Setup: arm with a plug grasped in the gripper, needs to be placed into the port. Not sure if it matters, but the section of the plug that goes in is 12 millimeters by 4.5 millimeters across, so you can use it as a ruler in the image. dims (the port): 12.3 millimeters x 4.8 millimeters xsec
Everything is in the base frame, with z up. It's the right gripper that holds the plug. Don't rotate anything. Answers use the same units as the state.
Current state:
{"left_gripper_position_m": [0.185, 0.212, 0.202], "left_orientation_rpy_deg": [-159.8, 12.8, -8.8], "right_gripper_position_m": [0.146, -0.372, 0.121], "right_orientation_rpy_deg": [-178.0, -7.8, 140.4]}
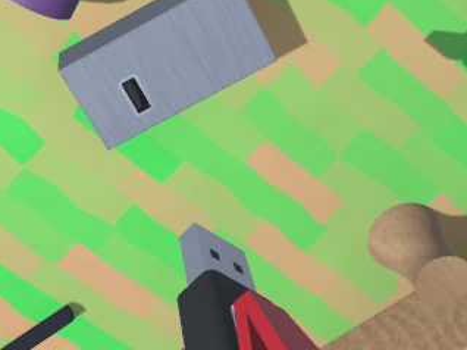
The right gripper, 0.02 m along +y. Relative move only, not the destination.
[0.000, 0.020, 0.000]
